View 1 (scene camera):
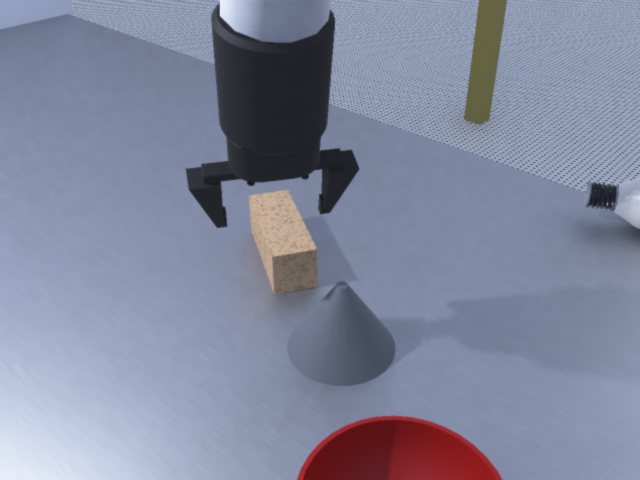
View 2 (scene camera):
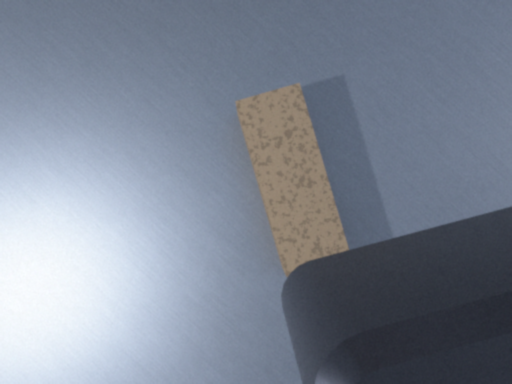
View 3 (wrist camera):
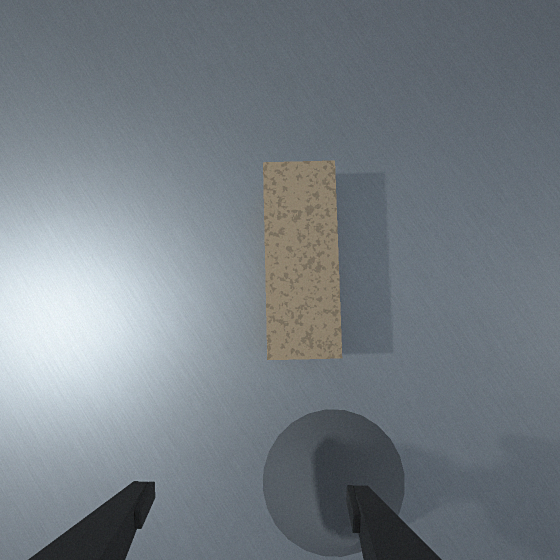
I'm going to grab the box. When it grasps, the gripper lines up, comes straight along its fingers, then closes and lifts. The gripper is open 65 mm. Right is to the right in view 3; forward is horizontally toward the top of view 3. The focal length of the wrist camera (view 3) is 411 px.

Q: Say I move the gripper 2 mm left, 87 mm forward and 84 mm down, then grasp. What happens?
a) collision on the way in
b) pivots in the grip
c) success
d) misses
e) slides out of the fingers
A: a

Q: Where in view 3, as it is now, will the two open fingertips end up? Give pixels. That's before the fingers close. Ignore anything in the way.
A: (201, 265) and (316, 266)

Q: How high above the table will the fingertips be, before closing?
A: 15 mm
